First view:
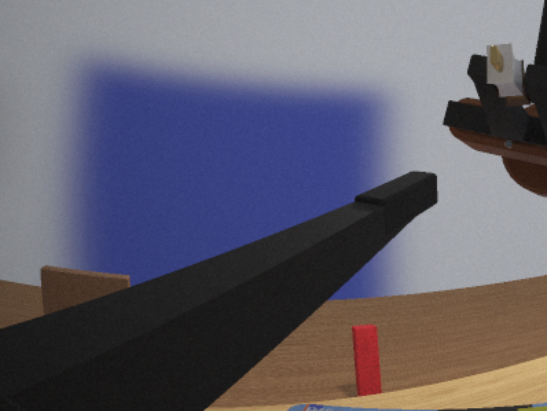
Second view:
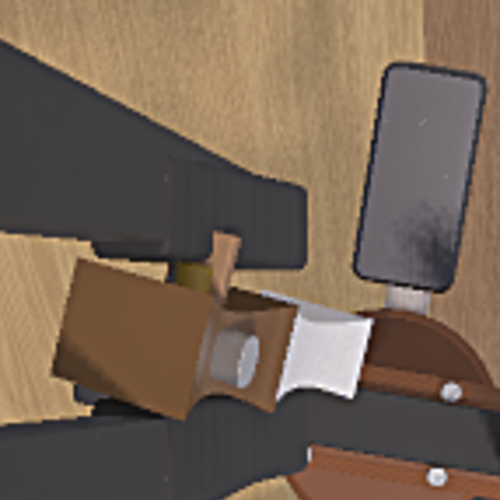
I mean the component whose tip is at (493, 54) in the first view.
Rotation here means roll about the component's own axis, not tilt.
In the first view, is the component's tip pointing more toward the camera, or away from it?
Toward

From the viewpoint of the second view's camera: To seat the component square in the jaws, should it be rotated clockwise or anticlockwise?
Anticlockwise

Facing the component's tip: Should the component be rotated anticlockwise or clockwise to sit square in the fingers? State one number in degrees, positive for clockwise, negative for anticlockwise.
15
